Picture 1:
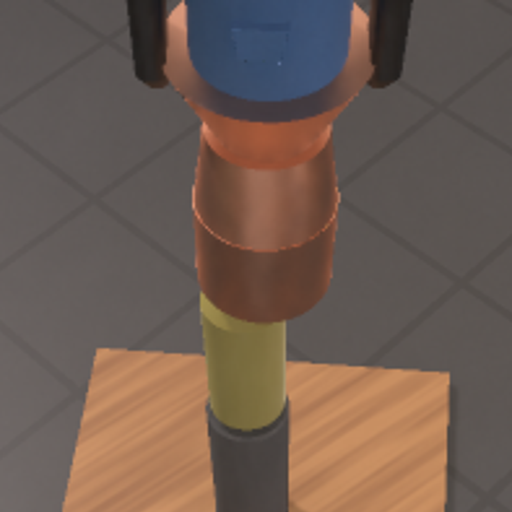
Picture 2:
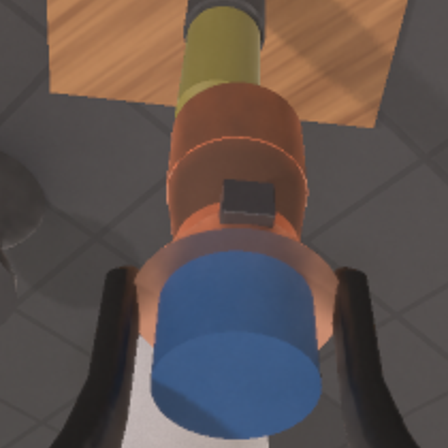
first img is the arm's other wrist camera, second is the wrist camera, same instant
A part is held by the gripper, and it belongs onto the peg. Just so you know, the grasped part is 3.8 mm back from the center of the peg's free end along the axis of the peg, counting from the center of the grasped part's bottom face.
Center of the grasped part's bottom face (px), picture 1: (264, 272)
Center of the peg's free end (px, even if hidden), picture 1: (242, 289)
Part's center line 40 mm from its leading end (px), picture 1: (268, 24)
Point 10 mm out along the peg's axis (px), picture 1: (240, 241)
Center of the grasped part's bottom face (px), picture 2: (237, 137)
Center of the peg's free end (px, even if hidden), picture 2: (216, 123)
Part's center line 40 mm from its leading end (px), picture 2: (236, 324)
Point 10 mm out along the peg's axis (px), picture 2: (213, 160)
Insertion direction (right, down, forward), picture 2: [0.03, -0.66, 0.75]
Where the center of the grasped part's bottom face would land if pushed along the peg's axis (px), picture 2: (237, 124)
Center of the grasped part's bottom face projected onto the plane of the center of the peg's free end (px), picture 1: (264, 289)

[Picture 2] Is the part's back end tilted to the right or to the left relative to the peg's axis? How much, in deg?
Right, 1°

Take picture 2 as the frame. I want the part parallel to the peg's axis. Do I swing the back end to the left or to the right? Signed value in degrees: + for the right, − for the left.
-1
